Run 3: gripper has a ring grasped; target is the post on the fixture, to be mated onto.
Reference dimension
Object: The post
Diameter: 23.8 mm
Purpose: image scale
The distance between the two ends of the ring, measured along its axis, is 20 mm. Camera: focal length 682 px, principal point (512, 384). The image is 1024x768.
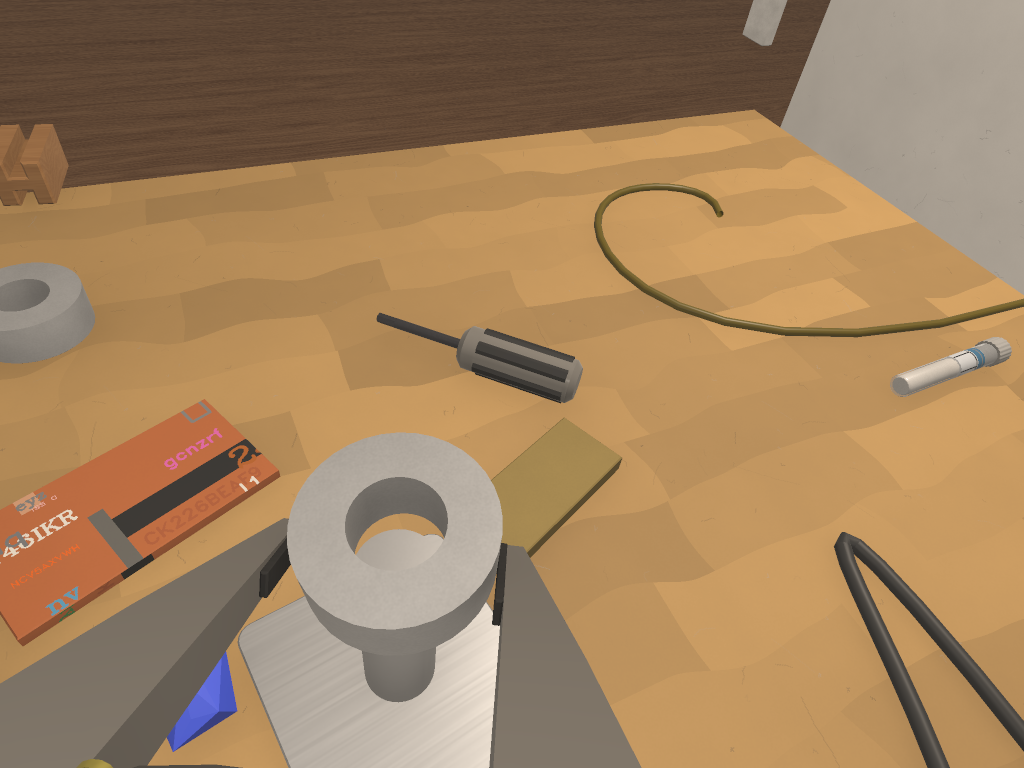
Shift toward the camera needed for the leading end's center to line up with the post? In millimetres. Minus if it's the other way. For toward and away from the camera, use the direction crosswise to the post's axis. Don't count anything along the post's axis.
-0.6

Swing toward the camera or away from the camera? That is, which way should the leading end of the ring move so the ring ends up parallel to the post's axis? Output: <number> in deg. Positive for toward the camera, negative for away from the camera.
7

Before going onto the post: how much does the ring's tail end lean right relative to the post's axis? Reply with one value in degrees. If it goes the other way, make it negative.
-3

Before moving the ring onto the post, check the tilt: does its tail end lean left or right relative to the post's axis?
Left
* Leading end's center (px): (401, 555)
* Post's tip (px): (397, 567)
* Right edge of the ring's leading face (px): (497, 547)
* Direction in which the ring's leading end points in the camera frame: [-0.07, 0.60, 0.79]
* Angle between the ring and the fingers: 50 degrees
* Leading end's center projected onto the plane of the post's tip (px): (401, 568)
